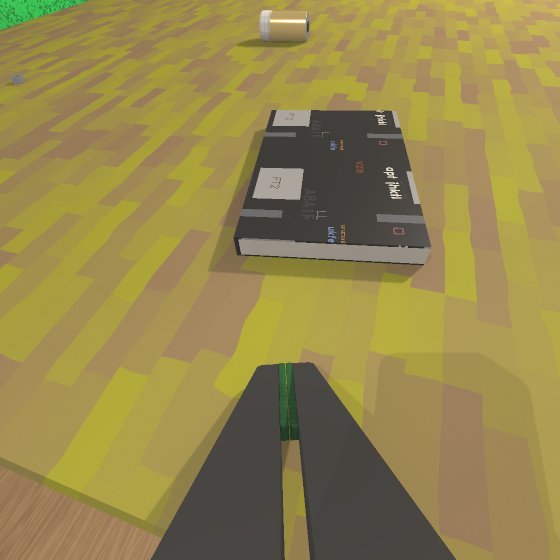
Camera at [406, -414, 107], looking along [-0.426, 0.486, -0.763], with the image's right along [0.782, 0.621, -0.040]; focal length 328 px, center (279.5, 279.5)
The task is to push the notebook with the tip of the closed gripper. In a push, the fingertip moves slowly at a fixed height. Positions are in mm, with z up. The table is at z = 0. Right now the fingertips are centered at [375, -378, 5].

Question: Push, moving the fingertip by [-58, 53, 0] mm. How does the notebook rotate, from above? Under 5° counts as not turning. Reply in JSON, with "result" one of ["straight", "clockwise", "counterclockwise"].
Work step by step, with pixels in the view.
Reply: The push goes from [285, 368] to [258, 219].
In the view, it goes mostly up.
The center of mass is at [330, 170].
The push's line passes left of the center of mass.
Pushing up, left of the center of mass, turns it clockwise.
Answer: {"result": "clockwise"}
